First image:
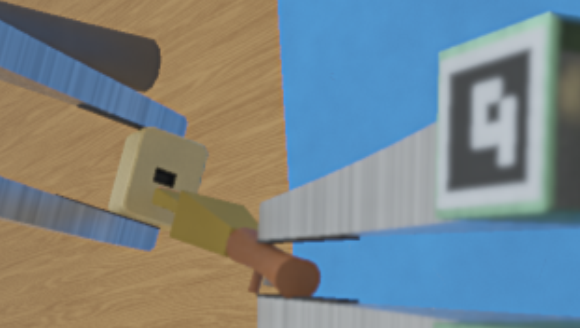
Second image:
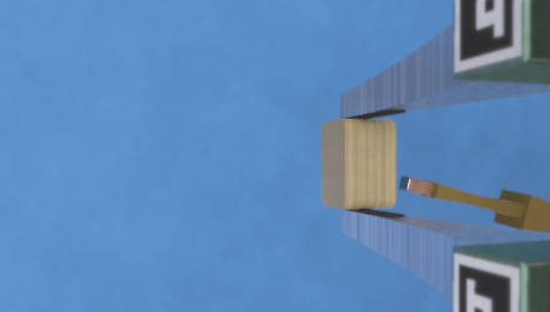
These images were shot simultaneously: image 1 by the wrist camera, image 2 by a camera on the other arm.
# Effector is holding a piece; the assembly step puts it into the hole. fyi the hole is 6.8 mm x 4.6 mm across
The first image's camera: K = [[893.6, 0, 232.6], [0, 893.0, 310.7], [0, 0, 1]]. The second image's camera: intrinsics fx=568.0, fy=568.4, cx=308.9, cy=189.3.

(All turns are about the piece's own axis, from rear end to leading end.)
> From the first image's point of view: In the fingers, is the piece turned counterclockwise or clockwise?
clockwise
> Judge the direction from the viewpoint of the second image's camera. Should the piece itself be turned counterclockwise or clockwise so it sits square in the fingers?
clockwise
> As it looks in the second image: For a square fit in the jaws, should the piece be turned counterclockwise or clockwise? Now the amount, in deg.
clockwise, 11 degrees
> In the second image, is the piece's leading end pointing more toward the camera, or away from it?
toward
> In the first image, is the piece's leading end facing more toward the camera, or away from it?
away
